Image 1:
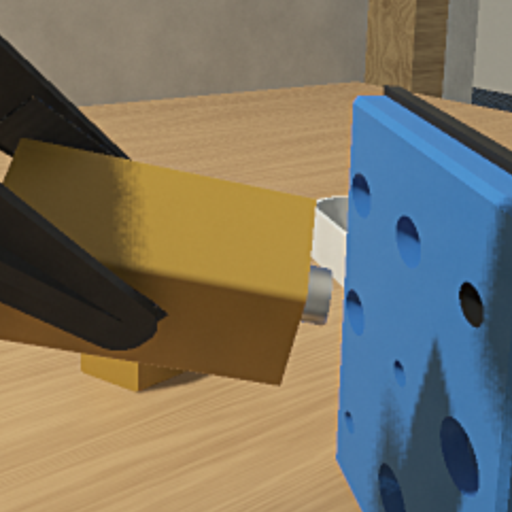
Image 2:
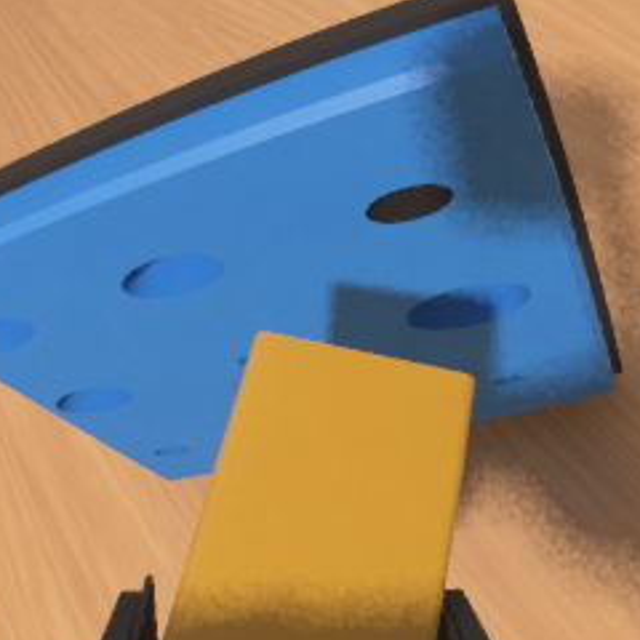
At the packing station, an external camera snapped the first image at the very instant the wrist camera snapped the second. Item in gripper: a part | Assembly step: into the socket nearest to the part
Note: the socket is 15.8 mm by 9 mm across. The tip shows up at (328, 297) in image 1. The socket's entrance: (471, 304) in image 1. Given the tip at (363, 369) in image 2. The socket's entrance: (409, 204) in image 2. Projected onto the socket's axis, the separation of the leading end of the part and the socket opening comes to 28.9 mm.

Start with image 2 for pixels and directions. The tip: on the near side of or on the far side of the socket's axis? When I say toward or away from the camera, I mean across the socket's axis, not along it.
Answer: far side
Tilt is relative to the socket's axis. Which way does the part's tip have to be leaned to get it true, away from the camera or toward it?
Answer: Toward
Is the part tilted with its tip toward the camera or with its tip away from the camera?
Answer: It's tilted 7° with its tip away from the camera.
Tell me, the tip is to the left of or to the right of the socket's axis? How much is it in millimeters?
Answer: left, 10 mm
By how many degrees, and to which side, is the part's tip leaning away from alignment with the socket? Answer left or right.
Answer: 12 degrees, right
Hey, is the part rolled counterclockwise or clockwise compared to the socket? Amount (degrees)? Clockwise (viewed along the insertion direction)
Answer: clockwise, 28°
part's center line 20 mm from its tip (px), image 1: (234, 279)
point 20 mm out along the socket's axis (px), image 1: (381, 308)
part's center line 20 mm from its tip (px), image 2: (338, 483)
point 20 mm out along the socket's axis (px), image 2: (420, 303)
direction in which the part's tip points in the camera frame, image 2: [0.24, -0.82, 0.53]
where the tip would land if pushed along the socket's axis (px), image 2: (354, 223)
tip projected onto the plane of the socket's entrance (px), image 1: (455, 292)
